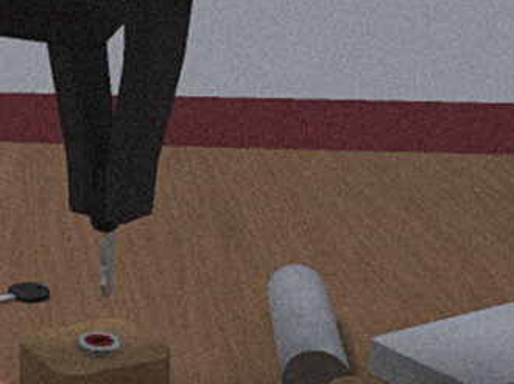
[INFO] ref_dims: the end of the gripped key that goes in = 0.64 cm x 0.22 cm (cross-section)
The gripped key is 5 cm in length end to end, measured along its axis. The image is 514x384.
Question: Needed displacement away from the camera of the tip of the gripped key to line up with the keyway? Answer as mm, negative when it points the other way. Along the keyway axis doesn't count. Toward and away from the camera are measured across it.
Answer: 1.1

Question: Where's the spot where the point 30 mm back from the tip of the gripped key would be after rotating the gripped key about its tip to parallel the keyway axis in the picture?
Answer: (107, 226)

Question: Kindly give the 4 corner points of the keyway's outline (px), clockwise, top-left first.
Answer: (89, 340), (104, 337), (108, 340), (93, 343)

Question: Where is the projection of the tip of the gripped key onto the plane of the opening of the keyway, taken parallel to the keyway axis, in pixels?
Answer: (105, 341)

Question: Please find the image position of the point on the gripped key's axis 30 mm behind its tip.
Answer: (107, 226)

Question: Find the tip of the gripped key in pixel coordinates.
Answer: (105, 297)

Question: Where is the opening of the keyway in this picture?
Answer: (99, 340)

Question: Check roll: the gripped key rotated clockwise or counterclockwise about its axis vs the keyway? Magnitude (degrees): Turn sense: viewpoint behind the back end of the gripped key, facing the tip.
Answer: Unclear from this view: somewhere between 16° counterclockwise and 63° counterclockwise. I'd look again from closer, or from another side.

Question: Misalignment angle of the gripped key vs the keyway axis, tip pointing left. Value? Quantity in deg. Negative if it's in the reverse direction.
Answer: 0
